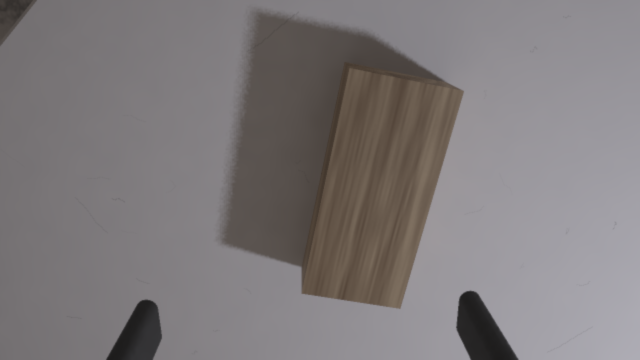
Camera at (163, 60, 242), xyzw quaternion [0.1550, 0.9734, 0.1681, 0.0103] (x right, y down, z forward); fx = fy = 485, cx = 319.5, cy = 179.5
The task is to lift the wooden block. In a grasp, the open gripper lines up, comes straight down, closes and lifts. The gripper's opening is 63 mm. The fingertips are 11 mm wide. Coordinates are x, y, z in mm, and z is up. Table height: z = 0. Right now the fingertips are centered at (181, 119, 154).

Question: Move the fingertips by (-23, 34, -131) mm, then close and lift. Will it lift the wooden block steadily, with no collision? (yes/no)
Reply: yes
